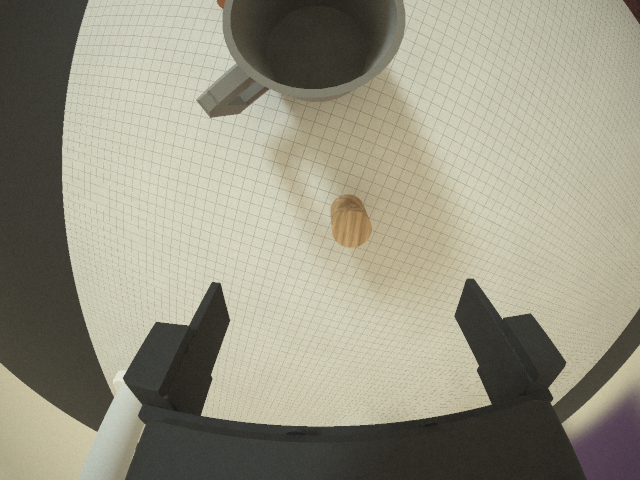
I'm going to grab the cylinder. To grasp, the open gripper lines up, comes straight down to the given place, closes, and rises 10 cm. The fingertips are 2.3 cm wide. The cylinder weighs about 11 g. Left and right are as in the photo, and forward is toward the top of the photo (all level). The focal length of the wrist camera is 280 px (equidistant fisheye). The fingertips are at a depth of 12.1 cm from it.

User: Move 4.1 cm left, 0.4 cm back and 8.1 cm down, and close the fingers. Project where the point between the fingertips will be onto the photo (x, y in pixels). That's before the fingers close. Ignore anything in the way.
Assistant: [279, 233]

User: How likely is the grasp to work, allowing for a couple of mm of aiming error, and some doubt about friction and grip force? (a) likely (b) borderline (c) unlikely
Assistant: c
